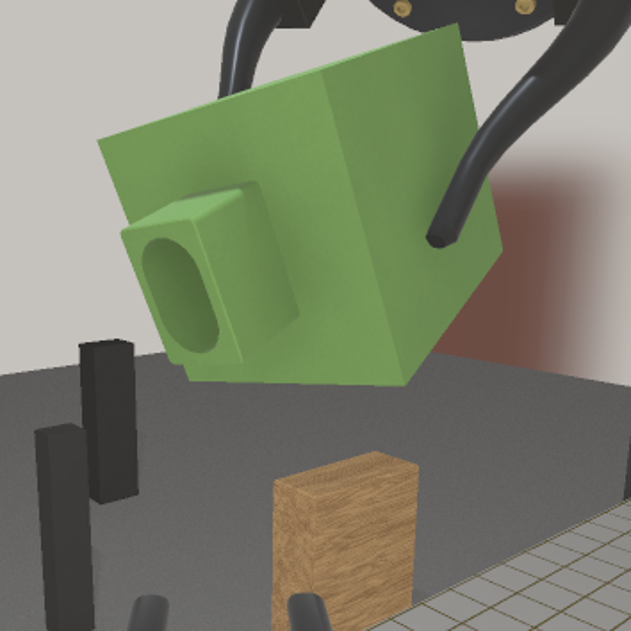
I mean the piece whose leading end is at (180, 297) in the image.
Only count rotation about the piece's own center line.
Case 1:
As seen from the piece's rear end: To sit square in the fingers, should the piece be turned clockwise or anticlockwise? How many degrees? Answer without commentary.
Anticlockwise, 15.4 degrees
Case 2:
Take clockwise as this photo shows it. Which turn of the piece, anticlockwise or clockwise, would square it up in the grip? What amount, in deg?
Clockwise, 15.4 degrees
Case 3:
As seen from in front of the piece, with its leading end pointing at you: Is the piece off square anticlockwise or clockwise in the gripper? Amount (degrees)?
Anticlockwise, 15.4 degrees
